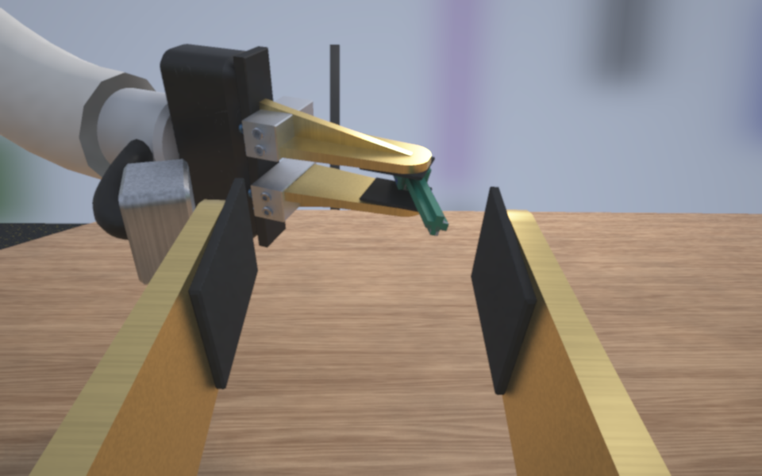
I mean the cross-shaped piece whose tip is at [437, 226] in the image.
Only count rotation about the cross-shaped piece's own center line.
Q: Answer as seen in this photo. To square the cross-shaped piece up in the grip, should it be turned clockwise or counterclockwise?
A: counterclockwise

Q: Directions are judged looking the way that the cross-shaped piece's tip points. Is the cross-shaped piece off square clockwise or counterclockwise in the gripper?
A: counterclockwise
